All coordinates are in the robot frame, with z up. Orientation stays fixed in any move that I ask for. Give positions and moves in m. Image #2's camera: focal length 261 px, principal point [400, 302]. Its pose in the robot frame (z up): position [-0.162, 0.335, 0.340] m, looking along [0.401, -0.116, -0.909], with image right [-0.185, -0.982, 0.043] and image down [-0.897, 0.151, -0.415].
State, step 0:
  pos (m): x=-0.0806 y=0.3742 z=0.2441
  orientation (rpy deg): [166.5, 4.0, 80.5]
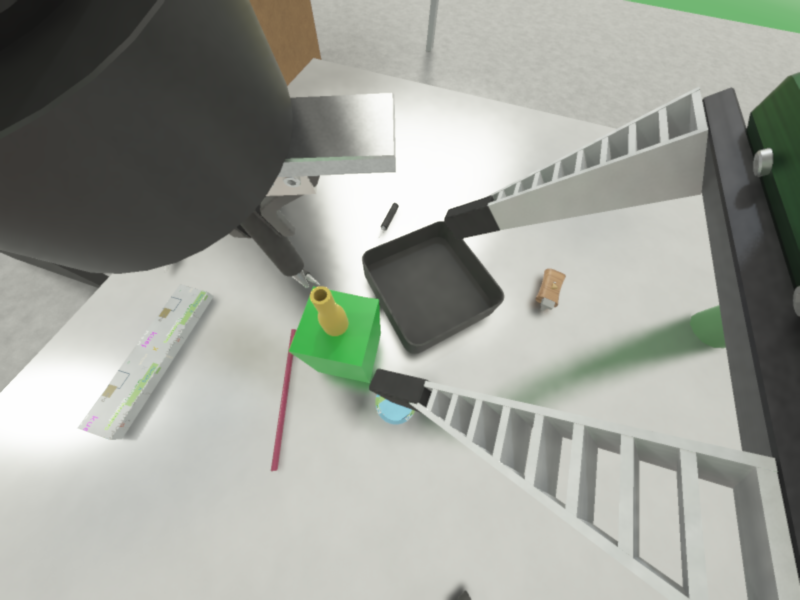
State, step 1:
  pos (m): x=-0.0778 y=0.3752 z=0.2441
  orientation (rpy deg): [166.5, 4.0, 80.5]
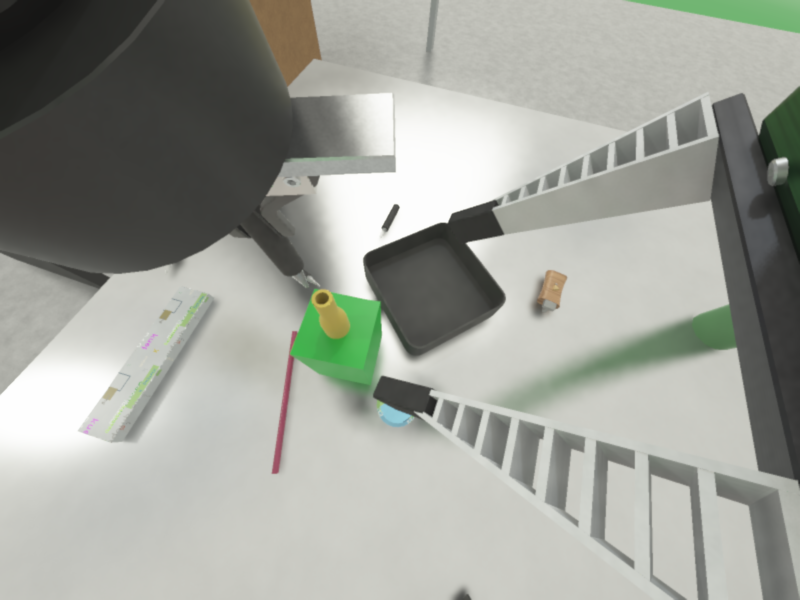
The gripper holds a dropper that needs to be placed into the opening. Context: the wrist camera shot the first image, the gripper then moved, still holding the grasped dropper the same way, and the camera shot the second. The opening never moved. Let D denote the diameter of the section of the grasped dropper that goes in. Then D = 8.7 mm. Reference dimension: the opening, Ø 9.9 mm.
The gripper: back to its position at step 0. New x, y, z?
x=-0.0806 y=0.3742 z=0.2441

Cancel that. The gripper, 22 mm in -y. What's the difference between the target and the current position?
x=0.0000 y=-0.0220 z=0.0000
